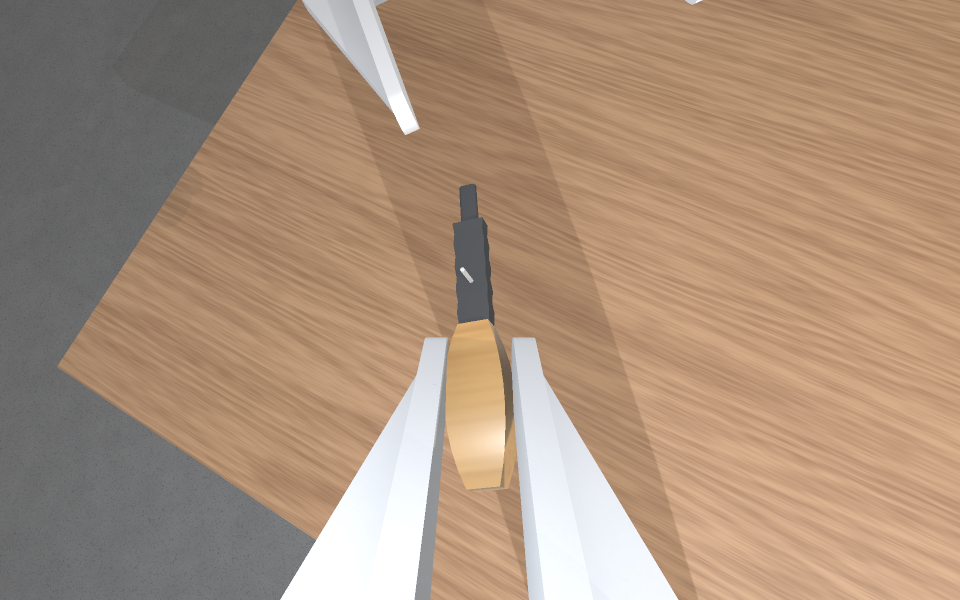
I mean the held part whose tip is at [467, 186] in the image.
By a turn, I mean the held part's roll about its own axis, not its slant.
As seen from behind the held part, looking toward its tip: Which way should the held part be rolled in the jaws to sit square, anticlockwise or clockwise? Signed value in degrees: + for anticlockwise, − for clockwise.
-17
